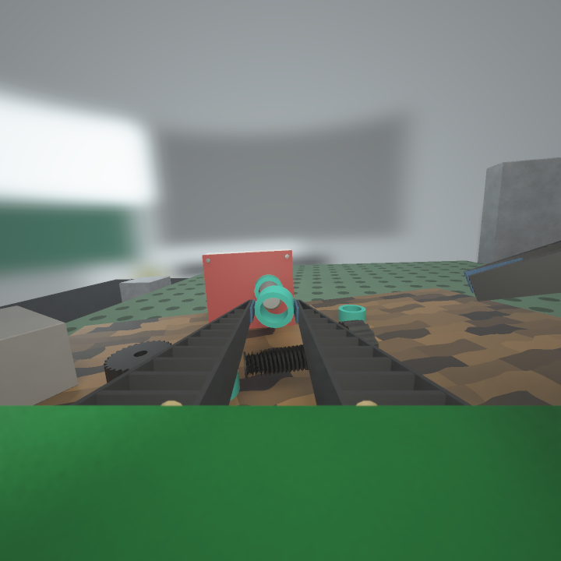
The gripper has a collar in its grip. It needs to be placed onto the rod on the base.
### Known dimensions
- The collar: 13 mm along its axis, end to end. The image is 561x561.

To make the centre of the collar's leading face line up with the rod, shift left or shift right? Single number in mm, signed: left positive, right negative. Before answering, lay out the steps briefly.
Leading end at (275, 302), rod at (271, 300)
Gap along the axis ≈ 17.7 mm
Pushed straight on, it lands at (274, 296)
Its miss has a component of 3.9 px right
Scale that way ≈ 1.2 px/mm
Offset = 3.9 / 1.2 = 3.2 mm
So: 3.2
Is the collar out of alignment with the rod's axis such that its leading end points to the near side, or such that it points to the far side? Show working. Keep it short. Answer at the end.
Leading end at (275, 302)
10 mm back along its center line: (274, 308)
If it were straight, that would be at (276, 306)
The difference has a component of 1.7 px to the far side
At about 1.34 px/mm, that's 1.7 / 1.34 = 1.3 mm
Its back end leans asin(1.3 / 10) = 7° that way, so its leading end points to the near side
So: near side
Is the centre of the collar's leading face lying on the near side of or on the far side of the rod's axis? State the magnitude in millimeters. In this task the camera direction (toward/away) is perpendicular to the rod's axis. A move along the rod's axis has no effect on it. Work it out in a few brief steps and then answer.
Leading end at (275, 302), rod at (271, 300)
Gap along the axis ≈ 17.7 mm
Pushed straight on, it lands at (274, 296)
Its miss has a component of 2.6 px to the near side
Scale that way ≈ 1.16 px/mm
Offset = 2.6 / 1.16 = 2.2 mm
So: 2.2 mm to the near side
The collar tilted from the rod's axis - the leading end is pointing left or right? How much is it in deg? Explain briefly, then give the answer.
Leading end at (275, 302)
10 mm back along its center line: (274, 308)
If it were straight, that would be at (276, 306)
The difference has a component of 3.0 px left
At about 1.4 px/mm, that's 3.0 / 1.4 = 2.1 mm
Its back end leans asin(2.1 / 10) = 12° that way, so its leading end points right
So: 12 deg right
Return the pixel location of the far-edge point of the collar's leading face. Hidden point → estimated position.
(280, 318)
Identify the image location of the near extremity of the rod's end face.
(268, 291)
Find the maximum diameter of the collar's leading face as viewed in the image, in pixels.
37
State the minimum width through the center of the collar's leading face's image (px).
33
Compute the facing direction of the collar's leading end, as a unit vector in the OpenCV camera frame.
[0.10, -0.33, 0.94]
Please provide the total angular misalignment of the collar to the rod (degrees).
14
